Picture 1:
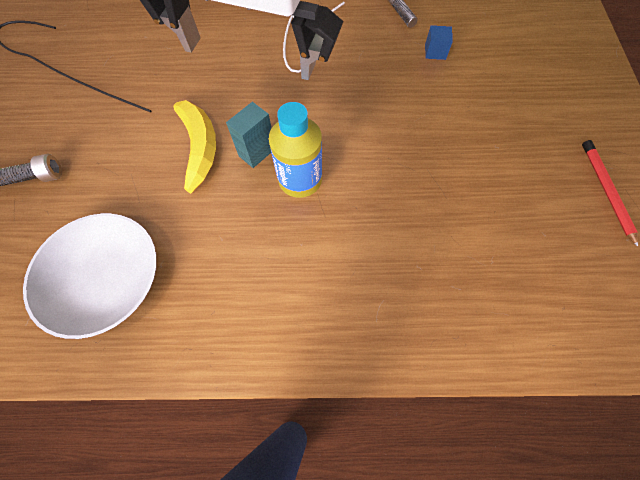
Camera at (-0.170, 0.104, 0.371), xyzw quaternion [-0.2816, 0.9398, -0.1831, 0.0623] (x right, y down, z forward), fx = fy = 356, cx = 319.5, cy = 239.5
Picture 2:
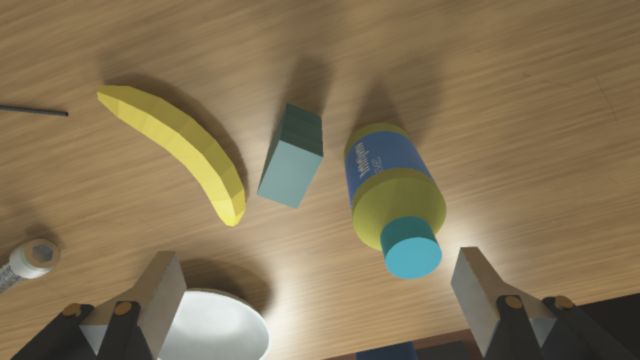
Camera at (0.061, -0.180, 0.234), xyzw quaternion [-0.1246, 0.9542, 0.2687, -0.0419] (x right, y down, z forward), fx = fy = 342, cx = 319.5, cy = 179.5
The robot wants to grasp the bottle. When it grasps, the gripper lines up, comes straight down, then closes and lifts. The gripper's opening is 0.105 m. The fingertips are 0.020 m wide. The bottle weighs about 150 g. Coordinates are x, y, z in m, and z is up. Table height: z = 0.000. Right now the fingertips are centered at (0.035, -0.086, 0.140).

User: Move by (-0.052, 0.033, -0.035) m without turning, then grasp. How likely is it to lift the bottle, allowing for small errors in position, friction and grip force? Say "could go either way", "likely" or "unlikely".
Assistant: unlikely

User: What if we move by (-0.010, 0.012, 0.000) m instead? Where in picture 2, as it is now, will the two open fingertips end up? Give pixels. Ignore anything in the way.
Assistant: (204, 295) and (462, 291)

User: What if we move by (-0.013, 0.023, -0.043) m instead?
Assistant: (231, 244) and (429, 241)
